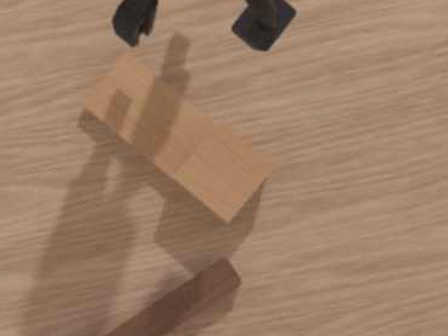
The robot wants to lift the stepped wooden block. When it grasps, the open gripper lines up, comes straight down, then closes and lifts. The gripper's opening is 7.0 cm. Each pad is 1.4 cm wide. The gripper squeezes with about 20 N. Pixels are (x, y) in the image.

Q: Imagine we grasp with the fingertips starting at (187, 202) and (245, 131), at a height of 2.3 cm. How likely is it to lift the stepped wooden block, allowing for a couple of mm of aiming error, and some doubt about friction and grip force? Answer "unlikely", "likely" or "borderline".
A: likely
